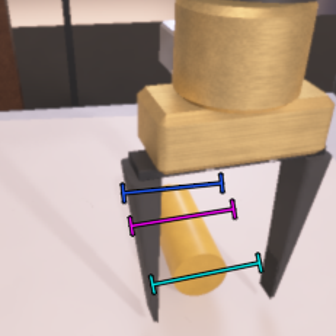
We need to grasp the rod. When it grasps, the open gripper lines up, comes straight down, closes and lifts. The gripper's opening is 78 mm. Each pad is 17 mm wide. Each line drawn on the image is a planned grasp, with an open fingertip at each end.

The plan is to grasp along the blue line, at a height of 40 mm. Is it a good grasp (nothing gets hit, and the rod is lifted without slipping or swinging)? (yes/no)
no
